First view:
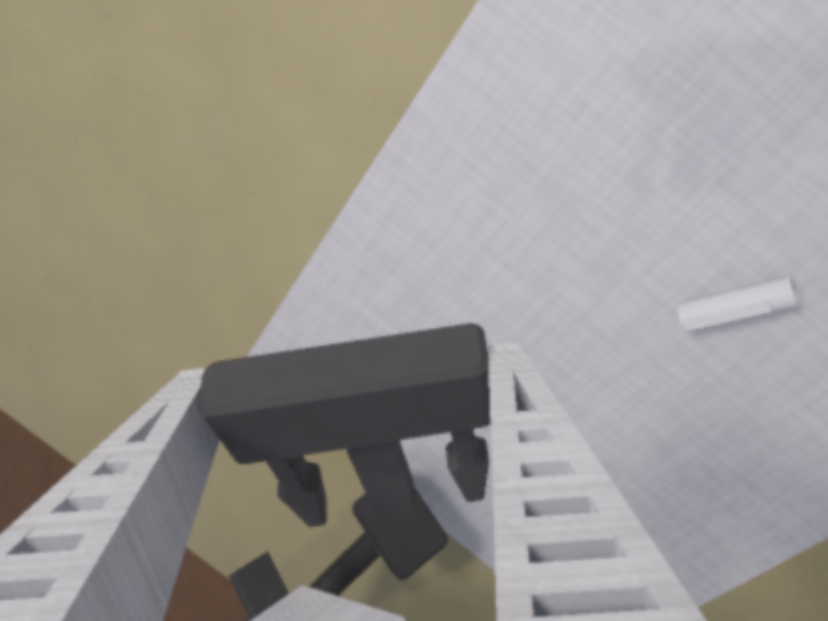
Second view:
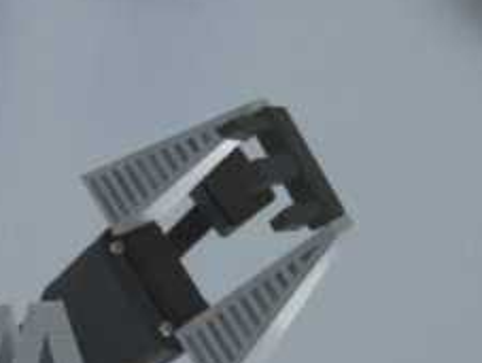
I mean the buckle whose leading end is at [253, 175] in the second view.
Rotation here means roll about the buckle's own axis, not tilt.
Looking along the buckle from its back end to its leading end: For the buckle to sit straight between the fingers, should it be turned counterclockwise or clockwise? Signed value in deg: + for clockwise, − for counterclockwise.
5

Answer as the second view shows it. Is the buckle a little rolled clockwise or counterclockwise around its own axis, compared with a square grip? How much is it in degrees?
5 degrees clockwise

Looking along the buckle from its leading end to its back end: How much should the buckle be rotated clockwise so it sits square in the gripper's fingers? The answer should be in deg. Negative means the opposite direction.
-5
